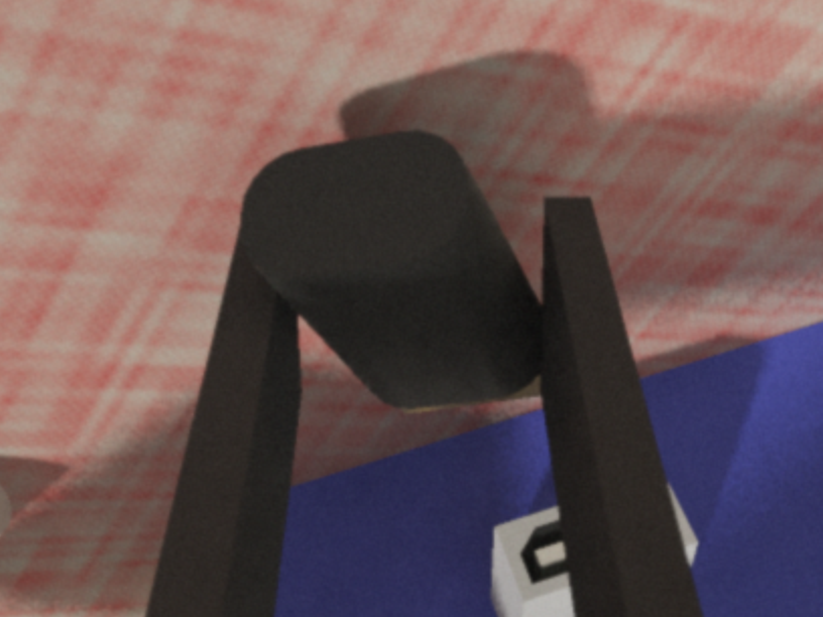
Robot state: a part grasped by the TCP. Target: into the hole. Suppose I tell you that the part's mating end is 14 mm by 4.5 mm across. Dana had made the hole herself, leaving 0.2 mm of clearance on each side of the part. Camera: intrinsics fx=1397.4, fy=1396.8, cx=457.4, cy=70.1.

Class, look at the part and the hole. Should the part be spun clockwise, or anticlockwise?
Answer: anticlockwise
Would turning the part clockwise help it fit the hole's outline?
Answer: No.
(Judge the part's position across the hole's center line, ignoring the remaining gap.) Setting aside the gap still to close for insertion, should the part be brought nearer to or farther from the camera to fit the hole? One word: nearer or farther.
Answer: nearer
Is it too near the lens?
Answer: No
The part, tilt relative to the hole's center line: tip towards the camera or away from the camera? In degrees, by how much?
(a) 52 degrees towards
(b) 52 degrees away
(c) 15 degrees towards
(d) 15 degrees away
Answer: d
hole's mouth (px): (595,534)
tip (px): (479,381)
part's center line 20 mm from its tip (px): (423,302)
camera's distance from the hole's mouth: 13.5 cm
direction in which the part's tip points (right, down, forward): [0.24, 0.50, 0.83]
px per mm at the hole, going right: 11.0
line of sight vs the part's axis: 22 degrees
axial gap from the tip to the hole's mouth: 10.0 mm
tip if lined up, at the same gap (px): (604,481)
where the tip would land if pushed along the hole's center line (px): (477,436)
